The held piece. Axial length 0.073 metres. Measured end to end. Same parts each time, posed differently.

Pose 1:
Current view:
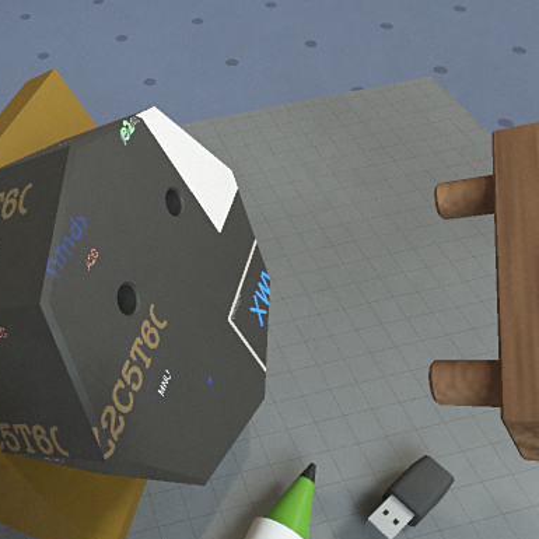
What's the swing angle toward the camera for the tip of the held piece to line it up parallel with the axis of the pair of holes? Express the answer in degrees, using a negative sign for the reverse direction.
-2
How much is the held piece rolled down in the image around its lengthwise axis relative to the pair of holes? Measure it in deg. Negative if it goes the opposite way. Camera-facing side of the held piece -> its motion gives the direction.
10
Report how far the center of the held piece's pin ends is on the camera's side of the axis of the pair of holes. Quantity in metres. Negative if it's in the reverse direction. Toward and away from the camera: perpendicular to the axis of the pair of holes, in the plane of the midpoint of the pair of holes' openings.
0.0172
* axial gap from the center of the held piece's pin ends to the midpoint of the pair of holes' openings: 0.0697 m

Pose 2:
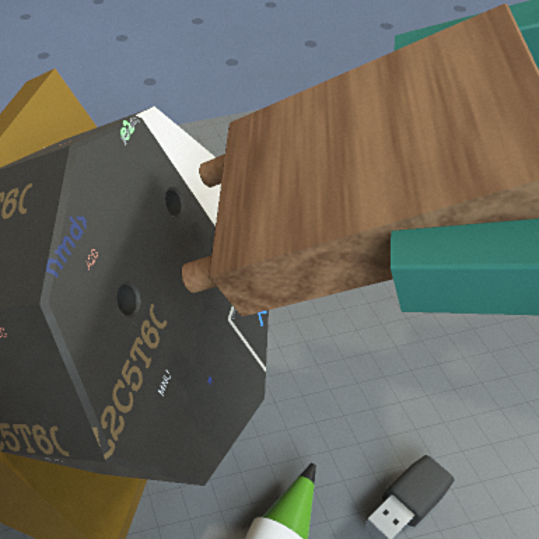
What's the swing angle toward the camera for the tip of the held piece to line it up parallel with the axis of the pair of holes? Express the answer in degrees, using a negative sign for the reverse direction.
-7
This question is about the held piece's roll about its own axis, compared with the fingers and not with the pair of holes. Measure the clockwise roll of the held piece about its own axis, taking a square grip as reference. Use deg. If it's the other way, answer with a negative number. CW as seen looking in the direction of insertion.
-1
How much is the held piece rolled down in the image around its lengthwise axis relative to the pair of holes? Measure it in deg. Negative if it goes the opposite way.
4
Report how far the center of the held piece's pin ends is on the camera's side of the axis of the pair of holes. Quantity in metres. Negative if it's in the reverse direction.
0.0033
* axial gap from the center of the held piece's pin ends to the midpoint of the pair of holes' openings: 0.0165 m

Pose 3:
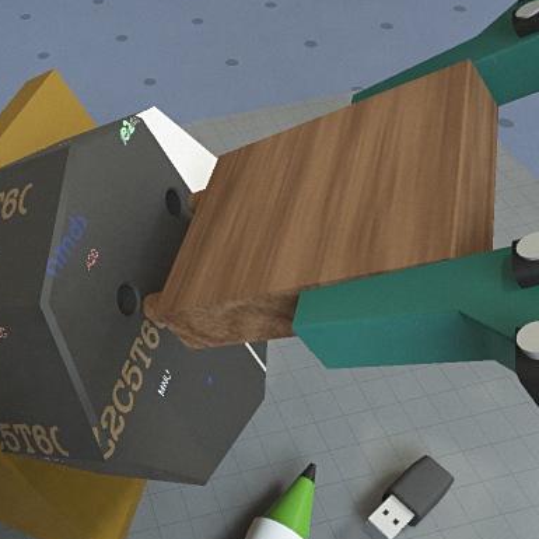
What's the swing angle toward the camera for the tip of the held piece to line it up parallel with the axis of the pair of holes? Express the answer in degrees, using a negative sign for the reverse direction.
5
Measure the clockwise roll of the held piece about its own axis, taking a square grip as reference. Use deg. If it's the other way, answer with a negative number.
-2
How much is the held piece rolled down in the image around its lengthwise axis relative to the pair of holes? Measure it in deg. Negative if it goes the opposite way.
2
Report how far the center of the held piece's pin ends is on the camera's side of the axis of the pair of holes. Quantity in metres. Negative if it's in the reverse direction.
-0.0019
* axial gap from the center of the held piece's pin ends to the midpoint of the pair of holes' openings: 0.0048 m

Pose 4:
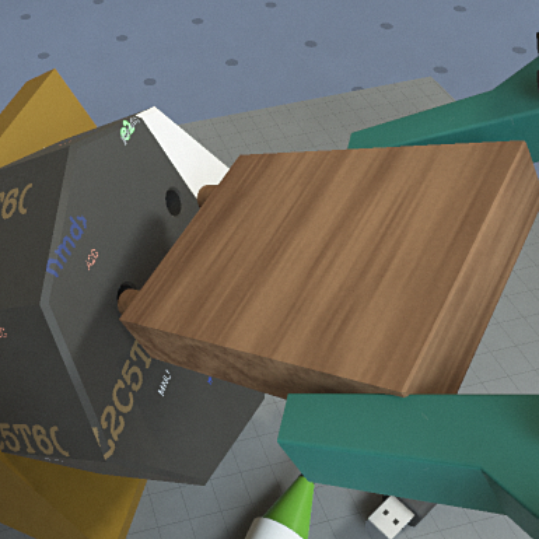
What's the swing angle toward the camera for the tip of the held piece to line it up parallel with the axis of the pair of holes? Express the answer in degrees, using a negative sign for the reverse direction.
12
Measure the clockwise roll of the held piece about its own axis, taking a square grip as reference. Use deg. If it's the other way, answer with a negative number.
0
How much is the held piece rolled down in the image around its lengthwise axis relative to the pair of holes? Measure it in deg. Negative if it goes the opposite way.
1
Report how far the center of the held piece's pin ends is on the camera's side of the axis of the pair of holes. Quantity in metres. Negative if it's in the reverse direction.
0.0045
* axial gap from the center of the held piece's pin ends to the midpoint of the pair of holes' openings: 0.0076 m
